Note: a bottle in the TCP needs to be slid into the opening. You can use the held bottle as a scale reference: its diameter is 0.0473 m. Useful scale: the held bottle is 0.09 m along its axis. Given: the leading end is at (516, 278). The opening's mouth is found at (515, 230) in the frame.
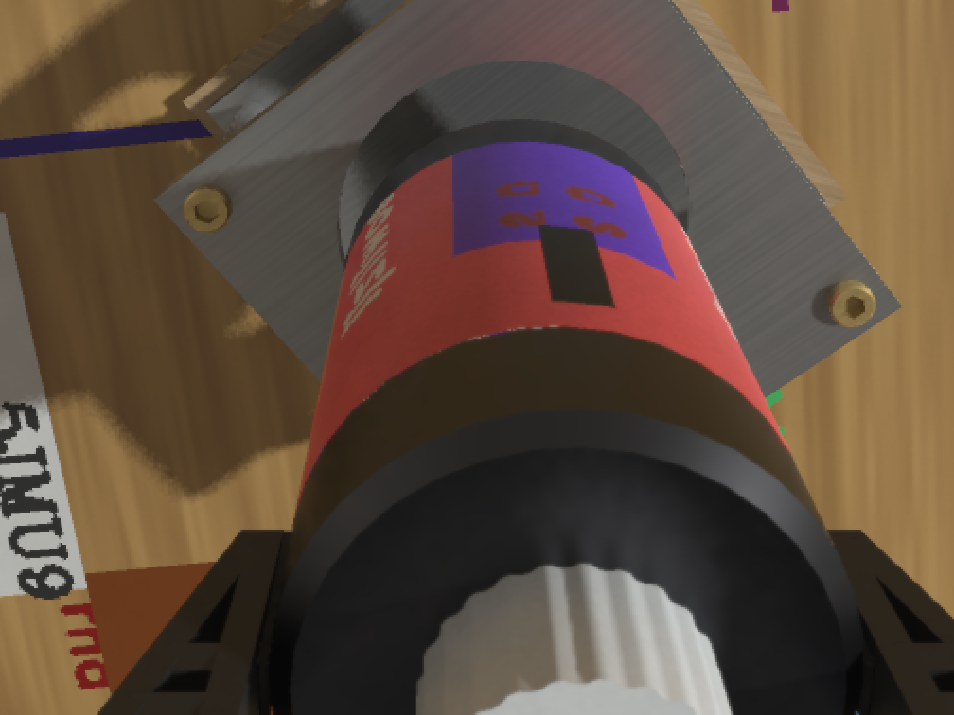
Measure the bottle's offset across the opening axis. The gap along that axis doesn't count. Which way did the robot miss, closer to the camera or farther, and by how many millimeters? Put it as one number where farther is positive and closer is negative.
+5.0 mm
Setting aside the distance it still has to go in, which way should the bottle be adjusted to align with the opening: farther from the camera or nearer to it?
Nearer
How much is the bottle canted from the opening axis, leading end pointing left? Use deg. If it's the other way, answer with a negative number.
1
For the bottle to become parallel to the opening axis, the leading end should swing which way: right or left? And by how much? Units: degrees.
1 degree right
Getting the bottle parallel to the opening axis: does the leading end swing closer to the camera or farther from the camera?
closer
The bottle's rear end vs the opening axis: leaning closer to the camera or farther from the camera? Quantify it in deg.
2 degrees closer
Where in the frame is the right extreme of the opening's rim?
(692, 212)
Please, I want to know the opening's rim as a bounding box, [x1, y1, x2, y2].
[337, 60, 692, 388]
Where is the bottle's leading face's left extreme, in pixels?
(361, 294)
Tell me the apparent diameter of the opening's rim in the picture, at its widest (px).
355
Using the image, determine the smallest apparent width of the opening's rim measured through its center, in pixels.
325
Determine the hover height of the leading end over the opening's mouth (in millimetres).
4.6
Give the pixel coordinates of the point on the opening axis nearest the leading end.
(516, 244)
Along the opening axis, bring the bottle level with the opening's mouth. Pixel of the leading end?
(515, 263)
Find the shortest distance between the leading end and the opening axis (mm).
5.1
